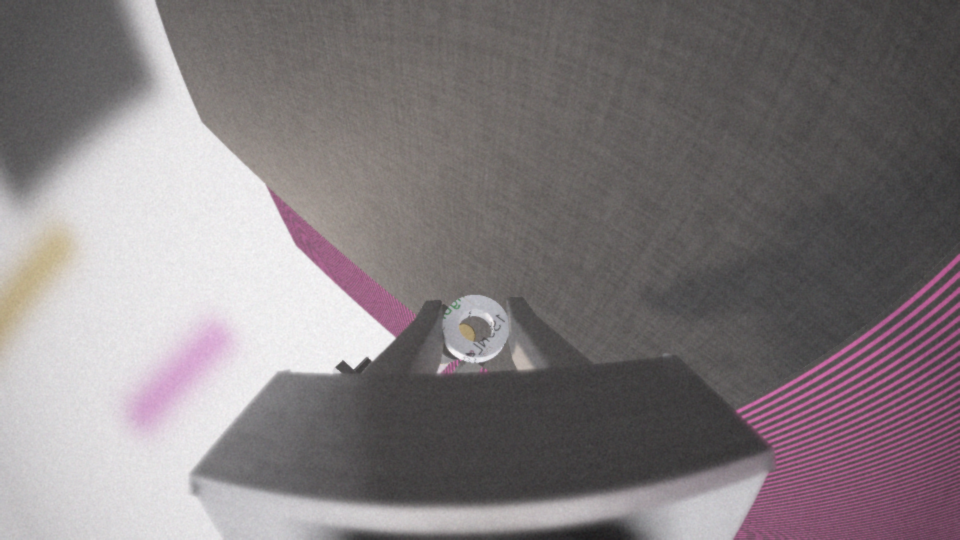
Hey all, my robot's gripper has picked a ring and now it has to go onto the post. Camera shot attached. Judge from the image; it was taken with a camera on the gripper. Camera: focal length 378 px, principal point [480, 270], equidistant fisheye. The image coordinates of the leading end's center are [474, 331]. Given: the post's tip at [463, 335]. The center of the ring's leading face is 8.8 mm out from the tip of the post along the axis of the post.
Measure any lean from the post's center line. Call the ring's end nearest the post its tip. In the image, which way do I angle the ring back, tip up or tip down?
Tip up
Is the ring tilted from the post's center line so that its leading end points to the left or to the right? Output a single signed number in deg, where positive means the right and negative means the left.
5
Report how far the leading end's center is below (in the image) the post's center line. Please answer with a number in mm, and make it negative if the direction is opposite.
-0.7
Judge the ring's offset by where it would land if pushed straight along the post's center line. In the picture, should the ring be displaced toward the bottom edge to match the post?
Yes
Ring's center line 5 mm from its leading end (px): [475, 327]
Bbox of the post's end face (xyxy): [452, 324, 474, 346]
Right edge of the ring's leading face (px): [506, 331]
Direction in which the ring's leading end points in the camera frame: [-0.11, 0.49, 0.87]
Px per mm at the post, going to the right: 2.3
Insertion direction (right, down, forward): [-0.20, 0.28, 0.94]
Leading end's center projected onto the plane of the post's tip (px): [470, 334]
